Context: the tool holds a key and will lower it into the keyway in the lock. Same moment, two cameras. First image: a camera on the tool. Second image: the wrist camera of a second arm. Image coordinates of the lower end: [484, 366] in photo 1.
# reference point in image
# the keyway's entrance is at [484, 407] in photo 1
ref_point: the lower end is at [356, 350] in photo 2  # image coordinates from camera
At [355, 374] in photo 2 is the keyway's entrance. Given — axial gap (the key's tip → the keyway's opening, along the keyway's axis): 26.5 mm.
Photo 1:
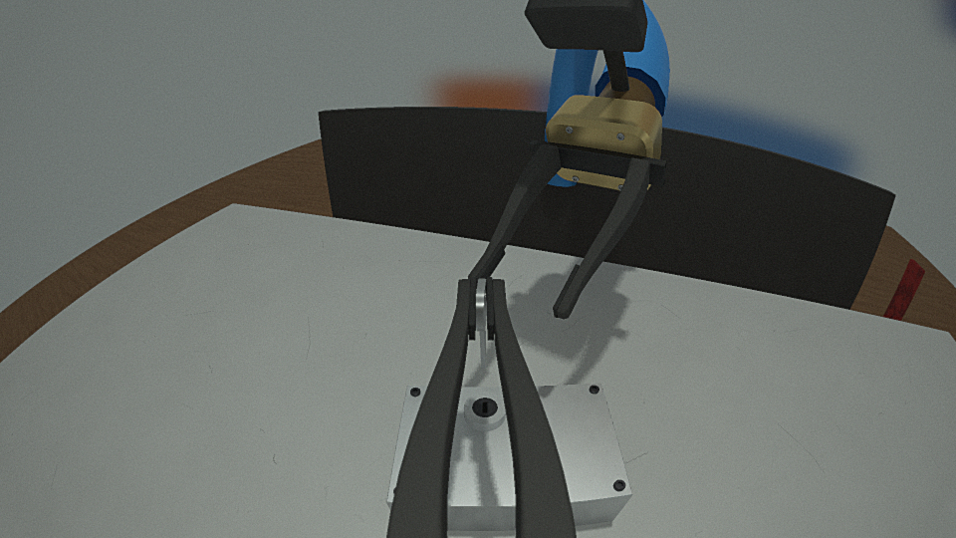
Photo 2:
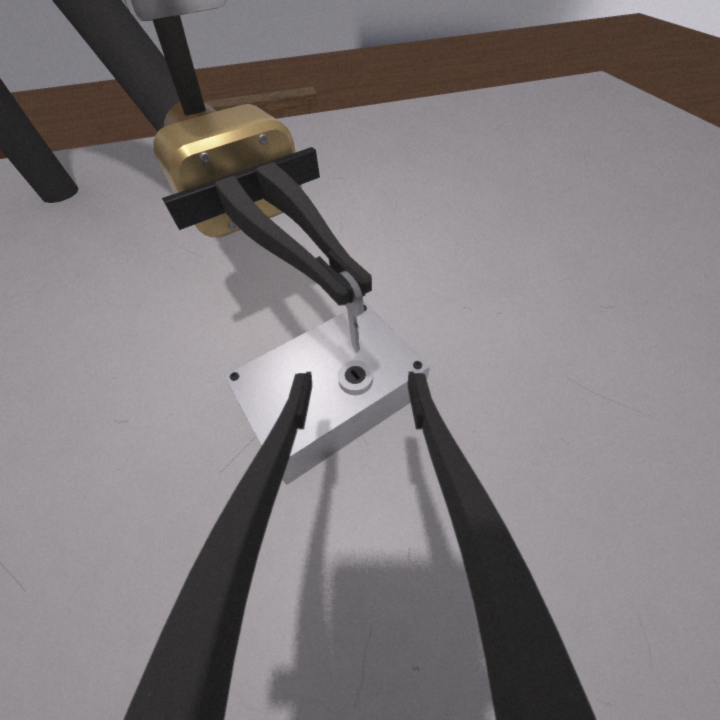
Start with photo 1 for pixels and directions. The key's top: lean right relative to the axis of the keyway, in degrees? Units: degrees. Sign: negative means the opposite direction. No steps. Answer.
-1
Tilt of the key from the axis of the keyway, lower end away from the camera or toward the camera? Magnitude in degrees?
Away, 5°
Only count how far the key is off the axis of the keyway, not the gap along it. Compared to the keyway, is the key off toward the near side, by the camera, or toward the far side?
Toward the far side, 2.8 mm.
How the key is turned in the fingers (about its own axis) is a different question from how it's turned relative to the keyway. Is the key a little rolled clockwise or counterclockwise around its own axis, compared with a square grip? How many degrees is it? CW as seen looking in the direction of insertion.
Clockwise, 5°
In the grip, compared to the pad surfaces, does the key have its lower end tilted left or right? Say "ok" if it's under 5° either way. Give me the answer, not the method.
ok
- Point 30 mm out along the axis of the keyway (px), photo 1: [485, 366]
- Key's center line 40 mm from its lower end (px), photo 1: [481, 300]
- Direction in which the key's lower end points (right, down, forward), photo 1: [0.03, 0.81, 0.58]
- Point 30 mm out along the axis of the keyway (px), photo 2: [352, 344]
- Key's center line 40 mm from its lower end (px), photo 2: [349, 289]
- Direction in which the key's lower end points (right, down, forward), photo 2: [0.07, 0.64, 0.77]
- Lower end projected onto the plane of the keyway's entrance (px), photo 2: [358, 377]
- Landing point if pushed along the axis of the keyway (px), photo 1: [483, 403]
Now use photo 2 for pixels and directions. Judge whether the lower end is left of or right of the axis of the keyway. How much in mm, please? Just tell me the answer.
Right, 1.9 mm
